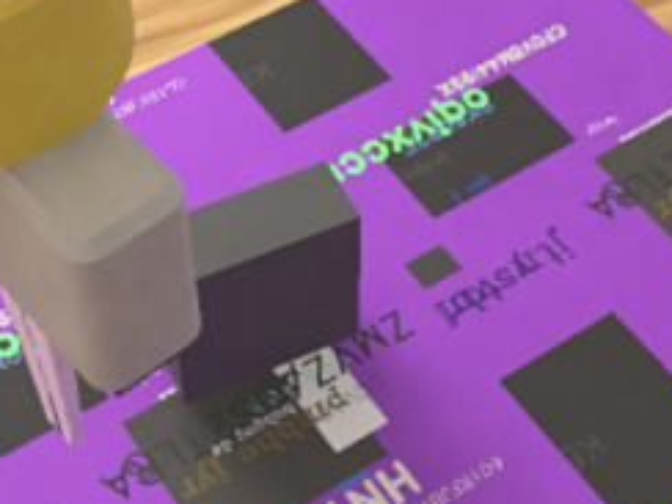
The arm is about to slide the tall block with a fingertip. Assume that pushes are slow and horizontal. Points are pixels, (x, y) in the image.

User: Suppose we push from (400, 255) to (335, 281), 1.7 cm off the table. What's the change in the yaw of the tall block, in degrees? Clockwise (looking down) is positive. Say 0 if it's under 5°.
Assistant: 0
